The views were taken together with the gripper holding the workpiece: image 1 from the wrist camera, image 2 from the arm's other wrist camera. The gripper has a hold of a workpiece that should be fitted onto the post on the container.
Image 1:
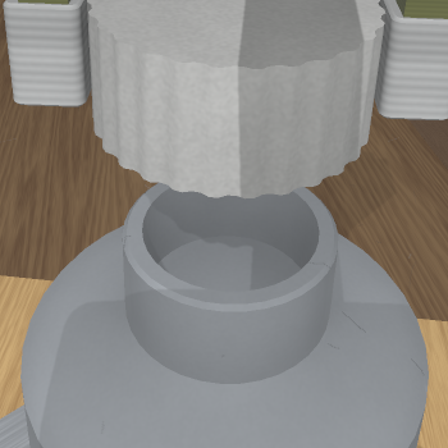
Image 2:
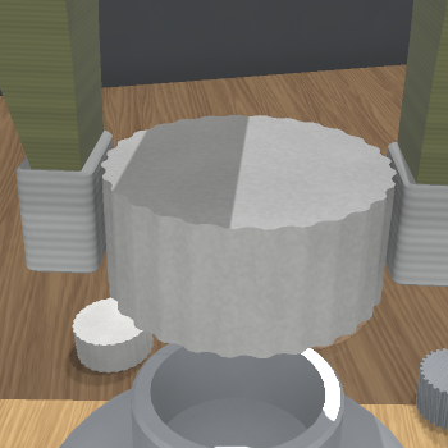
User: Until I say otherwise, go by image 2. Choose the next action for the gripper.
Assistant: Move the workpiece 0.5 mm left. Then slide it straight on.
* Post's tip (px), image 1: (231,225)
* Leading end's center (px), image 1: (232,112)
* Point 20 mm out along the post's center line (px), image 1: (235,125)
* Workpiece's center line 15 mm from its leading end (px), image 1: (236,24)
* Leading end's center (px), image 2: (245,274)
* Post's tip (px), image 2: (238,386)
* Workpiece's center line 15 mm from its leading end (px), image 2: (248,187)
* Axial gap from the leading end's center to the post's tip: 22.4 mm
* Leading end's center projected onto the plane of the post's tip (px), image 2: (241,386)
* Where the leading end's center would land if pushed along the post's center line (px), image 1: (227,225)
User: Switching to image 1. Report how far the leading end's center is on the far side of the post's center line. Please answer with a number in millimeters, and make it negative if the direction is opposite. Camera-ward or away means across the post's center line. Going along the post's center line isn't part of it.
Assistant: 0.0
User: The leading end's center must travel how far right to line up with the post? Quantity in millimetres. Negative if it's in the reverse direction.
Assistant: 0.5
